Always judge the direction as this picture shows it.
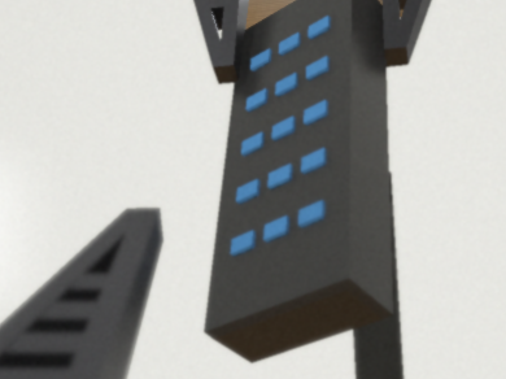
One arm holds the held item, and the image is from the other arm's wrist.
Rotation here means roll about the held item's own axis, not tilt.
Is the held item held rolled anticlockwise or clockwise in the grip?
Anticlockwise
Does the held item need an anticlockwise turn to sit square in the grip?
No
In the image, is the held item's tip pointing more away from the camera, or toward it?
Toward
